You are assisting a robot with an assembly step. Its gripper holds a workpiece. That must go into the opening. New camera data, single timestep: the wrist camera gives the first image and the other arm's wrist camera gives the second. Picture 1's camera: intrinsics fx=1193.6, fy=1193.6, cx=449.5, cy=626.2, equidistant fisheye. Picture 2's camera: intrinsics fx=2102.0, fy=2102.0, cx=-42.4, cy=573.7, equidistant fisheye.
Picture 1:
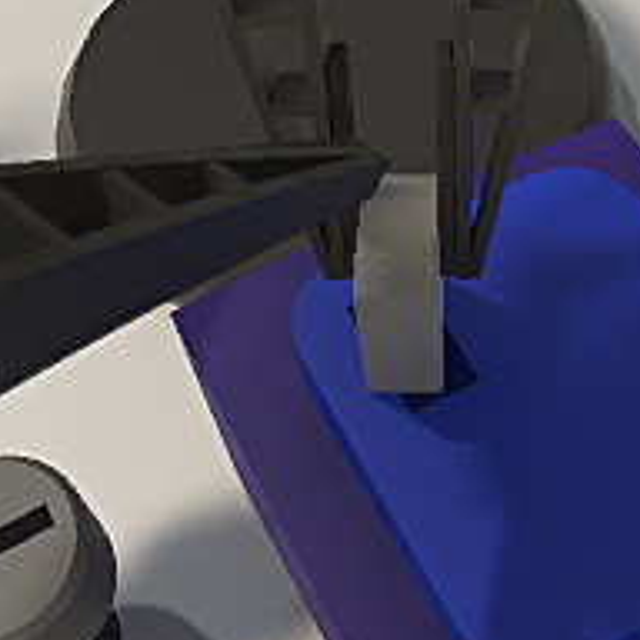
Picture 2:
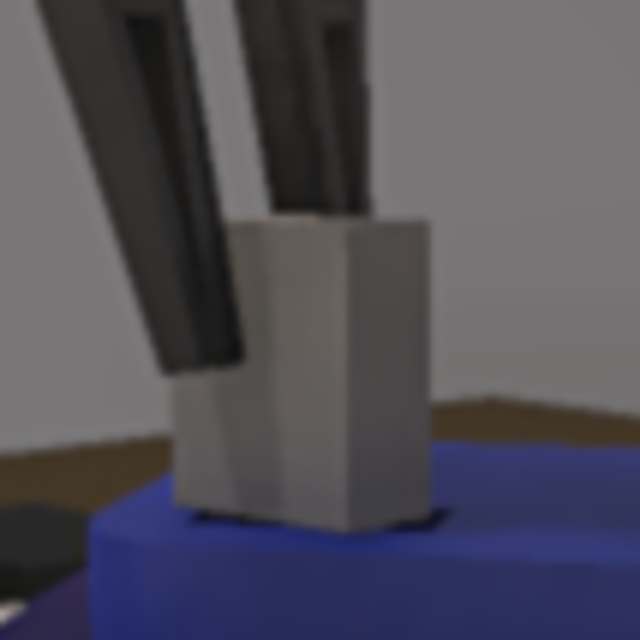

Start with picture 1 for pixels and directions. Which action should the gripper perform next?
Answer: Roll the workpiece 29.4 deg counterclockwise, as seen from its top. Move the workpiece 1 mm right and 1 mm towards the camera. Then push it straight in.
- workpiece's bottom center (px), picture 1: (406, 332)
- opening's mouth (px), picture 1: (412, 342)
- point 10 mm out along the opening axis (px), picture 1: (408, 298)
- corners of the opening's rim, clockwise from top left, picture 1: (346, 307), (413, 276), (481, 380), (411, 414)
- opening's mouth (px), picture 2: (322, 515)
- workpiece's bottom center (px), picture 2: (300, 512)
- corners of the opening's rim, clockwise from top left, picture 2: (184, 522), (220, 500), (455, 508), (432, 532)
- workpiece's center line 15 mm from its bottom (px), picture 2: (297, 303)
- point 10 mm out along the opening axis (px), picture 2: (320, 376)
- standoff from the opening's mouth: 0 mm
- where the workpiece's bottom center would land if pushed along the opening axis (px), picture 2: (300, 514)
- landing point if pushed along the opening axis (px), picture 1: (406, 333)
